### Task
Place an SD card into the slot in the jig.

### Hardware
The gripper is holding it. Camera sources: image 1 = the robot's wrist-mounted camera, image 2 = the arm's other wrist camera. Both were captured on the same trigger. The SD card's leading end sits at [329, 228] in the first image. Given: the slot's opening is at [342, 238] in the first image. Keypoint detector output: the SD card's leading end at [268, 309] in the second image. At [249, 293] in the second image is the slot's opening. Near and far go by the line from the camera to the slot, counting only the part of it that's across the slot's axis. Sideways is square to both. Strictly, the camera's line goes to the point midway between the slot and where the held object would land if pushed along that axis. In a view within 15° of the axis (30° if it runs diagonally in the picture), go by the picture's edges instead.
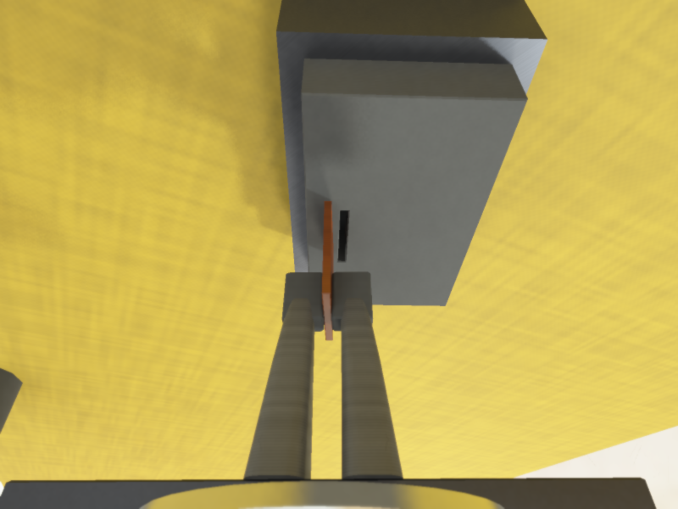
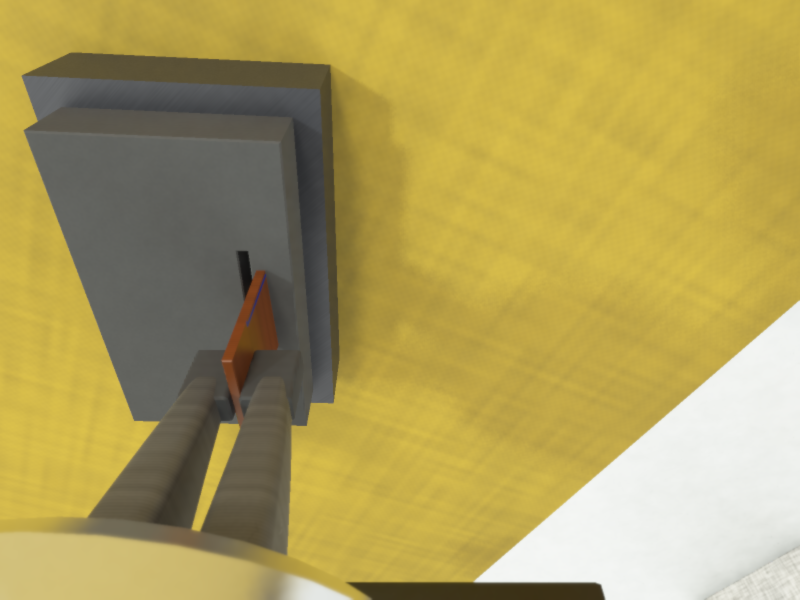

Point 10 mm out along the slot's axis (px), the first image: [343, 263]
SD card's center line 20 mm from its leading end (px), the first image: [328, 281]
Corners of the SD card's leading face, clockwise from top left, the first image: [324, 200], [331, 200], [333, 252], [327, 253]
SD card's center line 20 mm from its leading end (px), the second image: [250, 363]
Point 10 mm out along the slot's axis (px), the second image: [239, 318]
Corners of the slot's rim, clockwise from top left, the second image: [237, 251], [247, 252], [259, 331], [249, 330]
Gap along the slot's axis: 0.2 mm
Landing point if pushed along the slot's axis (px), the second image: [268, 308]
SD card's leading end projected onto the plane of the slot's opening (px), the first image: [329, 228]
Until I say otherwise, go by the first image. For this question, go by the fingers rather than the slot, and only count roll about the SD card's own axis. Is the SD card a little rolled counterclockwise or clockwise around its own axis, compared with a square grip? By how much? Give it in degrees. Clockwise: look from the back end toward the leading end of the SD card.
0°
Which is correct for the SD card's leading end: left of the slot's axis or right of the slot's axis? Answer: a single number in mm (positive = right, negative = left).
-4.2
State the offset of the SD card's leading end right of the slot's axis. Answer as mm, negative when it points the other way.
-4.2
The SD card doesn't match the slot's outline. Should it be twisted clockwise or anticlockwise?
clockwise
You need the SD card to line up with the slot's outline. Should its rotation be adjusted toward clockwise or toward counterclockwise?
It should be adjusted toward clockwise.
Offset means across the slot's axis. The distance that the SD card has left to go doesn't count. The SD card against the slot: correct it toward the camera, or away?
away
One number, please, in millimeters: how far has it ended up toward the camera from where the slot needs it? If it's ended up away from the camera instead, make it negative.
+4.7 mm
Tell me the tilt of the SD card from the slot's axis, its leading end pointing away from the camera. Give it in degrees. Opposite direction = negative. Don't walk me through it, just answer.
0
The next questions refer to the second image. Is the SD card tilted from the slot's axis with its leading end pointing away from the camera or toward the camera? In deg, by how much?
0°
